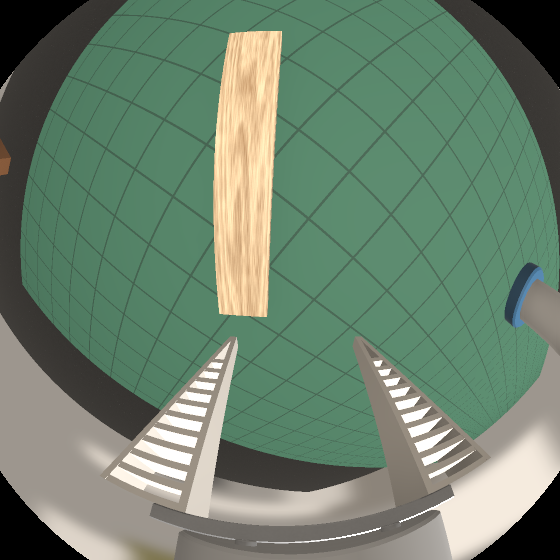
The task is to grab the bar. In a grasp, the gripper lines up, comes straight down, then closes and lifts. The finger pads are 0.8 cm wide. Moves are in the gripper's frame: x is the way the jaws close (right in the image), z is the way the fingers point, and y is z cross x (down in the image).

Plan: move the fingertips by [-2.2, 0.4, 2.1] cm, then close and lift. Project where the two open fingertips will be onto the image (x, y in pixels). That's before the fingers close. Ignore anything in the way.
[213, 325] and [314, 327]

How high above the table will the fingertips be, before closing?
1.7 cm

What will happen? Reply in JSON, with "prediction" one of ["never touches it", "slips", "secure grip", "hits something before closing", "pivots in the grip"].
{"prediction": "never touches it"}

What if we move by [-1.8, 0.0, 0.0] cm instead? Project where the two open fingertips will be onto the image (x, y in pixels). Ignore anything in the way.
[209, 340] and [325, 342]

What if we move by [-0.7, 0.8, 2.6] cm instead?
[235, 326] and [332, 327]

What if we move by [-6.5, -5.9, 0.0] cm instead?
[122, 248] and [237, 243]

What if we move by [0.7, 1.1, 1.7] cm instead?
[254, 339] and [353, 338]
